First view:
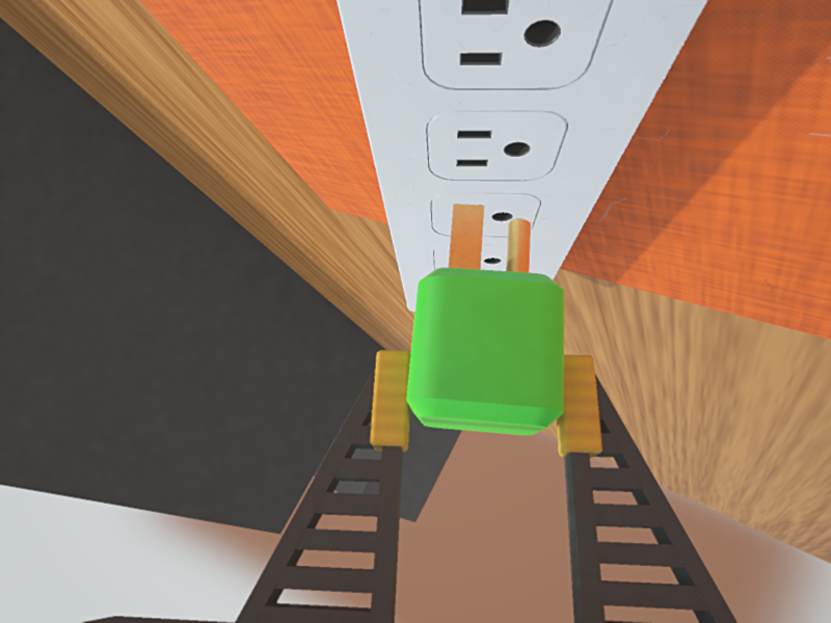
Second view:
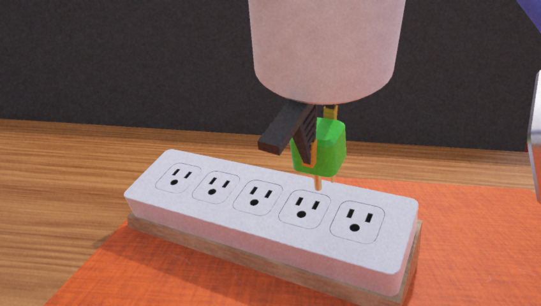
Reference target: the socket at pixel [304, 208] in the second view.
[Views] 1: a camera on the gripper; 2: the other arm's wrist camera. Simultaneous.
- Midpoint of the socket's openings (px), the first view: [493, 149]
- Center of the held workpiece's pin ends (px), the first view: [491, 220]
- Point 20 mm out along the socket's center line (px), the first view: [493, 221]
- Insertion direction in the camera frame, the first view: [0.04, -0.96, 0.29]
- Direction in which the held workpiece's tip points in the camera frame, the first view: [0.09, -0.95, 0.29]
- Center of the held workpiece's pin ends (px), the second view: [321, 183]
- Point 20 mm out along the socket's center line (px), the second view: [301, 188]
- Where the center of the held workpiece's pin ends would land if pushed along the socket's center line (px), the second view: [325, 211]
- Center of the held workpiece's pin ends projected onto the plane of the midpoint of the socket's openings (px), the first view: [491, 112]

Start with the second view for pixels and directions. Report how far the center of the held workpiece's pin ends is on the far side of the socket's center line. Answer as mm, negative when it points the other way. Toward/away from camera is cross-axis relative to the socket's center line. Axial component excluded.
-5.4

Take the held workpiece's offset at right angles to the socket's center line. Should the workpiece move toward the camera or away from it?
away

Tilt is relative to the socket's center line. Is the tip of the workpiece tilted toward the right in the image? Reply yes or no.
no

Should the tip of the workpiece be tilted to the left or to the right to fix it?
The tip should be tilted to the right.

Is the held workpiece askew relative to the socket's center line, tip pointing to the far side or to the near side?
Near side

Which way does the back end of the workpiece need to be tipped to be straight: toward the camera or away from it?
The back end needs to be tipped toward the camera.

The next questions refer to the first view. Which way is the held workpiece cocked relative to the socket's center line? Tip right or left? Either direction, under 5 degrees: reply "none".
none
